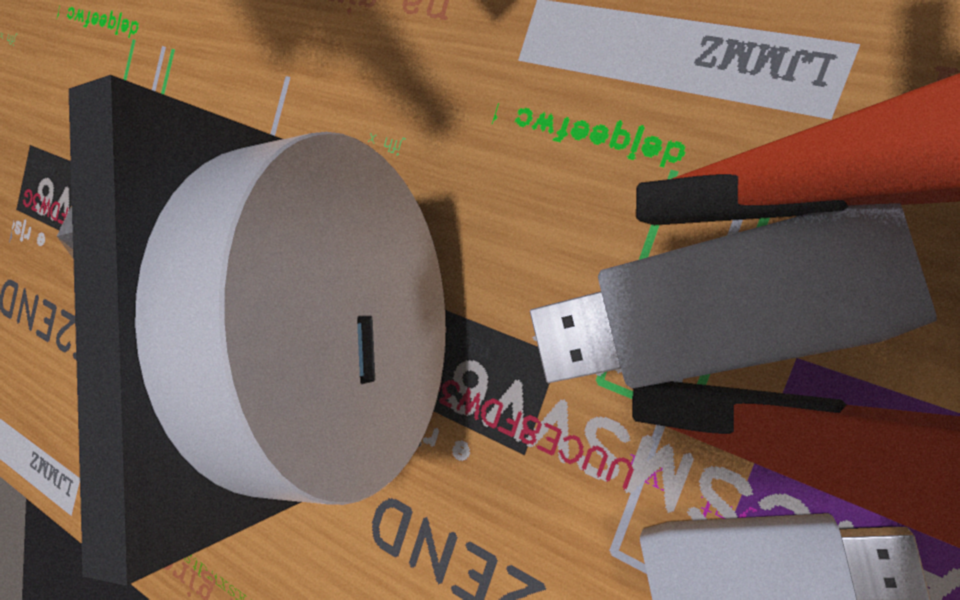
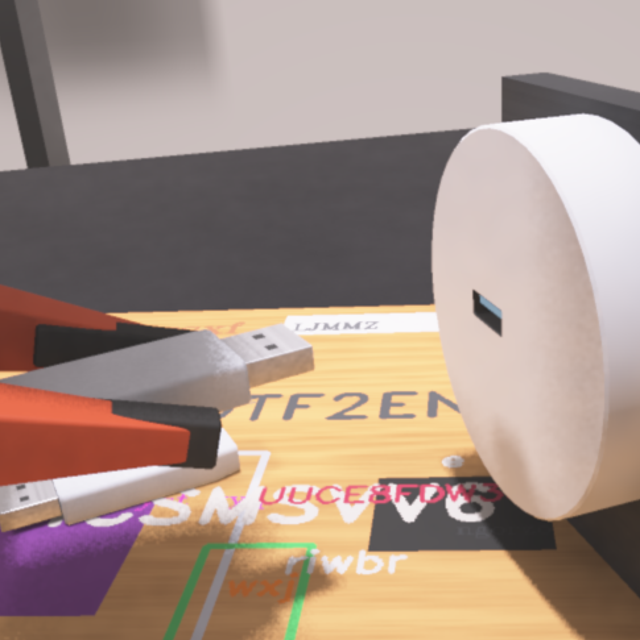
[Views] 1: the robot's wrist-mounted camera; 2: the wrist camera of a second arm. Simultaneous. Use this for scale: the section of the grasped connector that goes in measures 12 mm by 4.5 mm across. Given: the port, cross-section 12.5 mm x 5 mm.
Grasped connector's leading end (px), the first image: [541, 345]
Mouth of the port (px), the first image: [366, 349]
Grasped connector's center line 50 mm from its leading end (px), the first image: [907, 261]
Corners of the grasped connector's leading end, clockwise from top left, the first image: [528, 309], [537, 309], [554, 380], [546, 383]
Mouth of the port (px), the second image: [487, 312]
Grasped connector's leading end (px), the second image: [298, 346]
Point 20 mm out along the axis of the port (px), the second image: [378, 332]
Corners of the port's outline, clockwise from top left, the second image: [472, 288], [502, 310], [502, 338], [473, 314]
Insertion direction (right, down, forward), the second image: [0.94, -0.18, 0.30]
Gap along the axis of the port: 34 mm
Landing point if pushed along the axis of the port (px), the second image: [486, 312]
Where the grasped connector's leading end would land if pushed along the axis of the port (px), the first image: [366, 350]
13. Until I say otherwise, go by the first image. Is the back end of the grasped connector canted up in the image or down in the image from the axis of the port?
Up
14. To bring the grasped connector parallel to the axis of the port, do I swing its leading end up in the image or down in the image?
Up
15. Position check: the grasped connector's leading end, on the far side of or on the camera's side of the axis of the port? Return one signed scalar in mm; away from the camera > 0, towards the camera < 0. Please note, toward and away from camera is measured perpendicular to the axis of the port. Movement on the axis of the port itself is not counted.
0
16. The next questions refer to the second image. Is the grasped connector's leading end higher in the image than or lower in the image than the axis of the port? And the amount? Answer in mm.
0 mm
